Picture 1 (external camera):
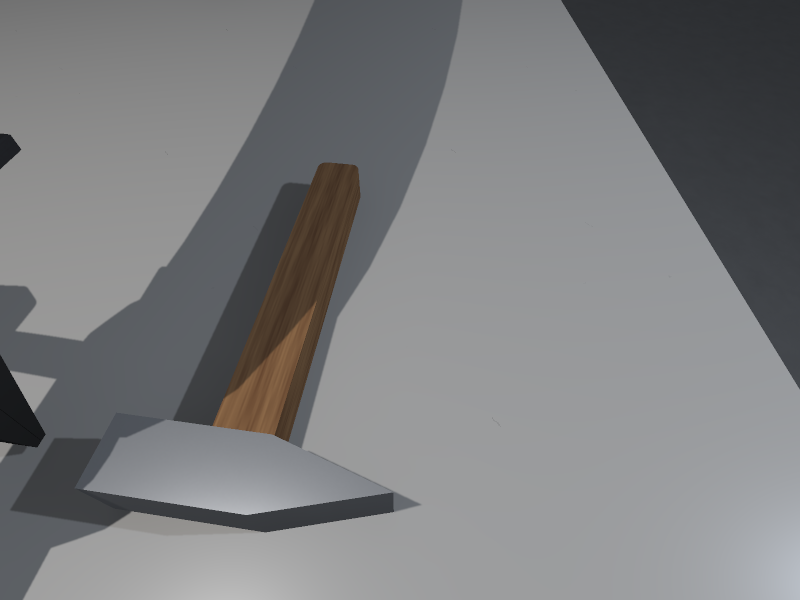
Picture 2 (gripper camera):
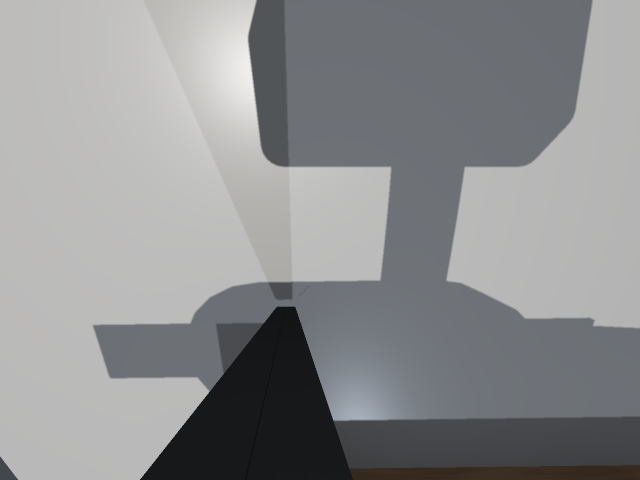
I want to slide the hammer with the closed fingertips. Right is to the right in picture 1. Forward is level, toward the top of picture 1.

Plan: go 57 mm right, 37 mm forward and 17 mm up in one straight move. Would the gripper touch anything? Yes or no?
No
